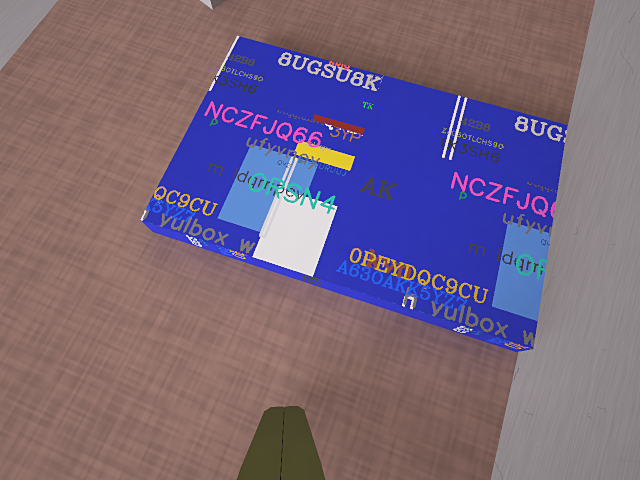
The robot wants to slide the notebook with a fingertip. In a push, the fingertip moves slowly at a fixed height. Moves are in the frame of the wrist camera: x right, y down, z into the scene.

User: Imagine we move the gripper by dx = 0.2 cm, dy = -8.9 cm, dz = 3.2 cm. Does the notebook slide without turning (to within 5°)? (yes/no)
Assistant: no
